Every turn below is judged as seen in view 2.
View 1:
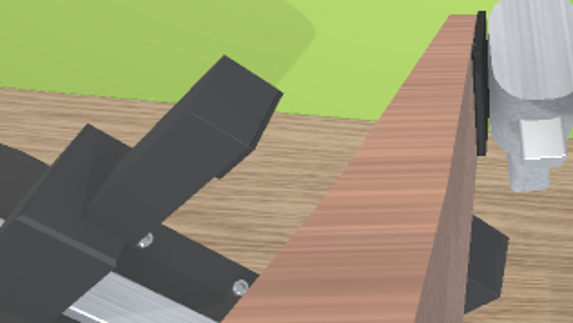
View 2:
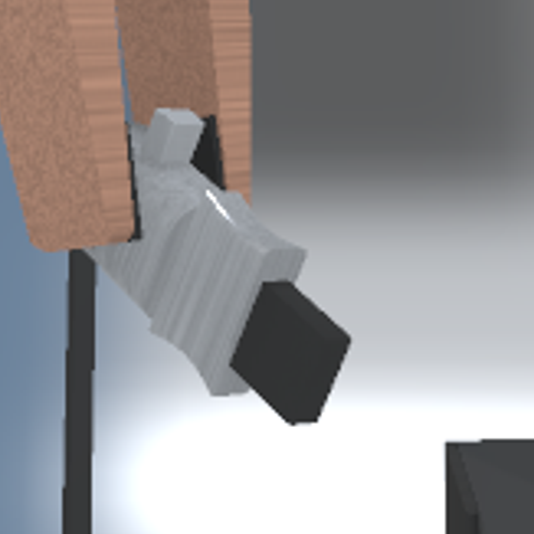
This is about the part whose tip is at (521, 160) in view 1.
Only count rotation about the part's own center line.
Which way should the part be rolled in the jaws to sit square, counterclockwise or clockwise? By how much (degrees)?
Counterclockwise, 5°
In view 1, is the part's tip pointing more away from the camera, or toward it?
Away
